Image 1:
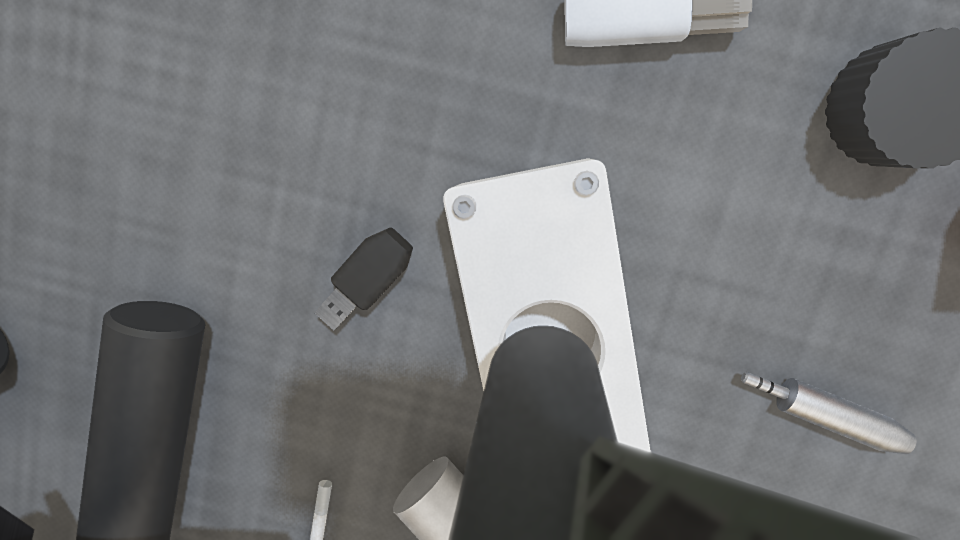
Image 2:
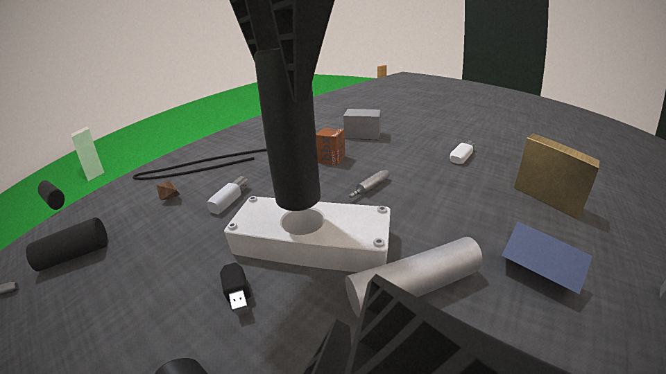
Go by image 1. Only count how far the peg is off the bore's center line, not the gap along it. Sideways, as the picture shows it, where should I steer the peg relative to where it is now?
Further right

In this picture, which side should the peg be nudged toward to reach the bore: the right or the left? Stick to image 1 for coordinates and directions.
It should be nudged toward the right.

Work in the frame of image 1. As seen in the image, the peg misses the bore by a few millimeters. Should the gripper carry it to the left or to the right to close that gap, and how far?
To the right, 2.1 mm
